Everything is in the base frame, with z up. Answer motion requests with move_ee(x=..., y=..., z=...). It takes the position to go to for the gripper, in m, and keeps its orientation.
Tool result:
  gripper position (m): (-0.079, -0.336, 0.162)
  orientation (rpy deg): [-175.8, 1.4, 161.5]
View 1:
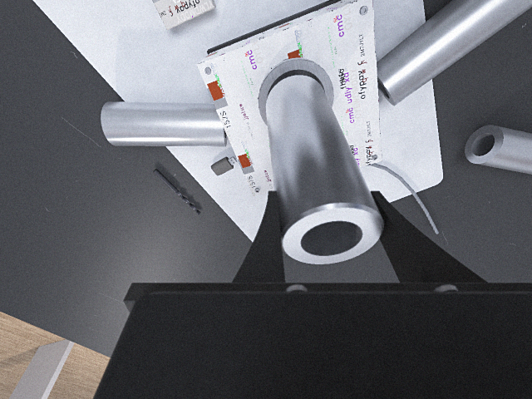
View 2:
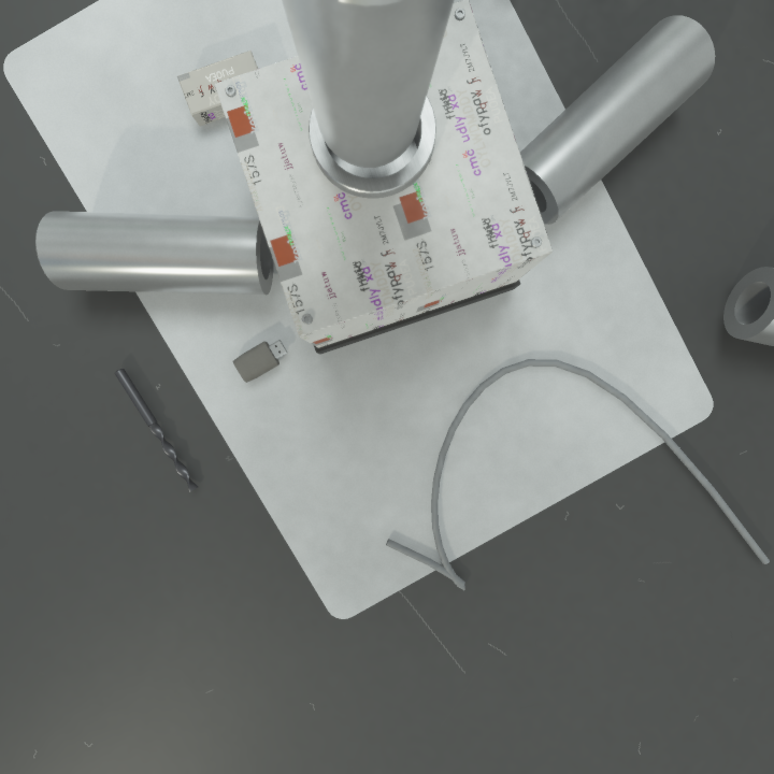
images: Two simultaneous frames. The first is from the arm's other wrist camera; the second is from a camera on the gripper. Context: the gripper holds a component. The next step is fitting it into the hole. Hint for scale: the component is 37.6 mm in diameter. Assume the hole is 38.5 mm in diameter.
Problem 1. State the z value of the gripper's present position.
0.162 m
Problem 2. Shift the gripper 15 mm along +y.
move_ee(x=-0.079, y=-0.321, z=0.162)
